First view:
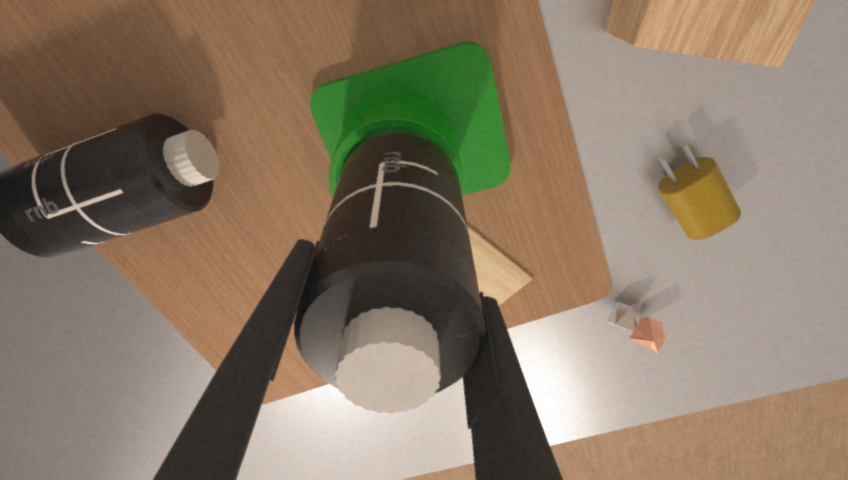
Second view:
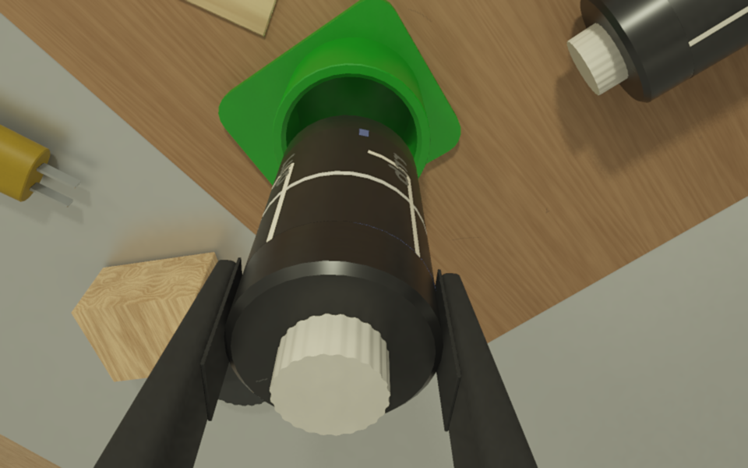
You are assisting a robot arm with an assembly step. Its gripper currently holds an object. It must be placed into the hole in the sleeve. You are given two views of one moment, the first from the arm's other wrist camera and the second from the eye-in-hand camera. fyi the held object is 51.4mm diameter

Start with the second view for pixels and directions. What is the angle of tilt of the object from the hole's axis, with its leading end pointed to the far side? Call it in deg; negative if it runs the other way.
0
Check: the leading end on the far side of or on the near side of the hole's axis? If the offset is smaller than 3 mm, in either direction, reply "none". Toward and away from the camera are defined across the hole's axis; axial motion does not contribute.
far side
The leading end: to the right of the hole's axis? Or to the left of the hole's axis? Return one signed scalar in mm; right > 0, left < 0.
-0.1
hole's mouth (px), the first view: (395, 184)
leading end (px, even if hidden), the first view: (399, 189)
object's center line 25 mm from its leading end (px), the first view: (398, 218)
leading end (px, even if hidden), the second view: (348, 178)
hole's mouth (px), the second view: (351, 144)
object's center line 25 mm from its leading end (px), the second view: (345, 212)
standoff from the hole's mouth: 17.5 mm
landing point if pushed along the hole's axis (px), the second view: (350, 159)
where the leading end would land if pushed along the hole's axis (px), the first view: (401, 172)
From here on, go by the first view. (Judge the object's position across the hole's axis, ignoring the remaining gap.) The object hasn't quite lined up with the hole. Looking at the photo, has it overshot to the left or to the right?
It has overshot to the right.
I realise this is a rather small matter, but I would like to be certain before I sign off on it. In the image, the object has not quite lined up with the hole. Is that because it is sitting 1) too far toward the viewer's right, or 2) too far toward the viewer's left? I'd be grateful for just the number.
1
